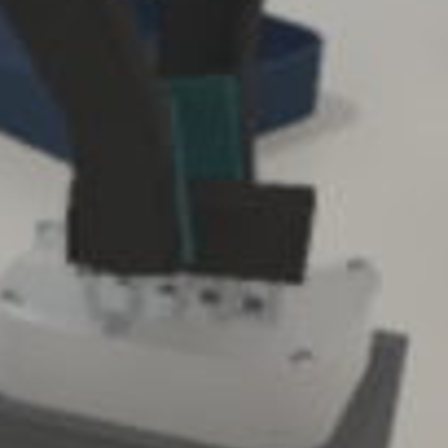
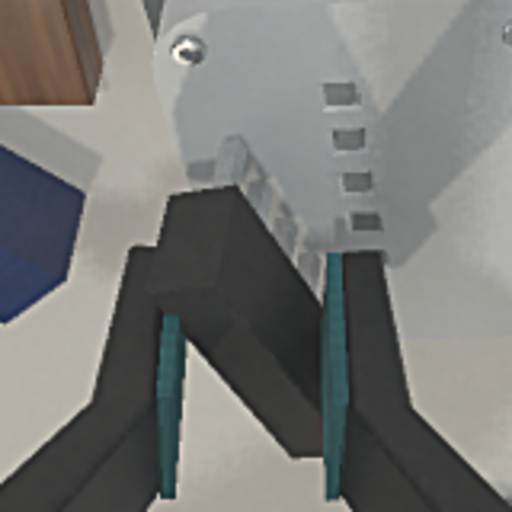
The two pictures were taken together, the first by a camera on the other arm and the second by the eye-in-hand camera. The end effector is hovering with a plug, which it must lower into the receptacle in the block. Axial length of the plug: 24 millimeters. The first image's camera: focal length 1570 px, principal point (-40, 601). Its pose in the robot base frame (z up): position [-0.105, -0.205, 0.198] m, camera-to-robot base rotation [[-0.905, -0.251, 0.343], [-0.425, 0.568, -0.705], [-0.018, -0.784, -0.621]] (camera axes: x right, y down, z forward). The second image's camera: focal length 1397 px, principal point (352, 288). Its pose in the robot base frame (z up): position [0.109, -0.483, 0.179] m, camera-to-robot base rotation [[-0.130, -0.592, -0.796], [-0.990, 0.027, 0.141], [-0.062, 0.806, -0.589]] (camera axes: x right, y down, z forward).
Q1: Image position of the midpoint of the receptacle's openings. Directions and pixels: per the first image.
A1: (168, 288)

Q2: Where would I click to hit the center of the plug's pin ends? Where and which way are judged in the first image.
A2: (180, 310)

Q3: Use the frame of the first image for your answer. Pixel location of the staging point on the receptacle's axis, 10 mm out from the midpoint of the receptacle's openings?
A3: (172, 238)

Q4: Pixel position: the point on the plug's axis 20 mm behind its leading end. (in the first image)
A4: (190, 210)

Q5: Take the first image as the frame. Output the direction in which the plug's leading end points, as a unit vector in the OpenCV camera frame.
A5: [0.01, 0.73, 0.68]

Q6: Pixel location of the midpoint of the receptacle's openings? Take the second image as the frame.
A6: (356, 184)

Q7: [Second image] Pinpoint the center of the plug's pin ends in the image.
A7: (286, 222)

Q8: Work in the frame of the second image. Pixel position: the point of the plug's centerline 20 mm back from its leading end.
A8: (262, 352)

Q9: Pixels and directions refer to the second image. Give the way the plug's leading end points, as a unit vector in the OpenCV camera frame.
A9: [0.13, -0.83, 0.54]

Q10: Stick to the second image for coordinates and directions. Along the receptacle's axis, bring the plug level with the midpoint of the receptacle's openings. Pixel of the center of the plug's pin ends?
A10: (287, 214)

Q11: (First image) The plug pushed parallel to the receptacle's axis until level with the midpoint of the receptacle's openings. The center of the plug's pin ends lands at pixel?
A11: (179, 317)

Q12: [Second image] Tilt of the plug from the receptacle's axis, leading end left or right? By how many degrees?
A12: Right, 3°

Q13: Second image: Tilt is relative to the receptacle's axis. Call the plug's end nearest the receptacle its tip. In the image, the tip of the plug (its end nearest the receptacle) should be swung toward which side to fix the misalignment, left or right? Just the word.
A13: left

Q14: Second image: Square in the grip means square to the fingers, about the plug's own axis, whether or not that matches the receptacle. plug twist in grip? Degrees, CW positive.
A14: -26°

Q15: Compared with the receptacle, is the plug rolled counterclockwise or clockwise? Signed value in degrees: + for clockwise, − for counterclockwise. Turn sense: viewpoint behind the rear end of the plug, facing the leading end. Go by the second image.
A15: -14

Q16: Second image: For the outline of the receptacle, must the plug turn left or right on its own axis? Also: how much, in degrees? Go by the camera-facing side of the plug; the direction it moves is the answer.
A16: Right, 14°

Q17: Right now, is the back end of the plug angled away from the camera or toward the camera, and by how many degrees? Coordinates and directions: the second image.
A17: Away from the camera, 3 degrees

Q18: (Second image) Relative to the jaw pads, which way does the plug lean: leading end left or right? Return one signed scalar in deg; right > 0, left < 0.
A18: 8

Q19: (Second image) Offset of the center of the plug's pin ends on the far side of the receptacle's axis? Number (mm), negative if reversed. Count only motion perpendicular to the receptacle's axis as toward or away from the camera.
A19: 7

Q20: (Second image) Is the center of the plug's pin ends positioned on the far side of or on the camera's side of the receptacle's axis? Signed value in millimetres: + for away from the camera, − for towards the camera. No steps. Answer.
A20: 7
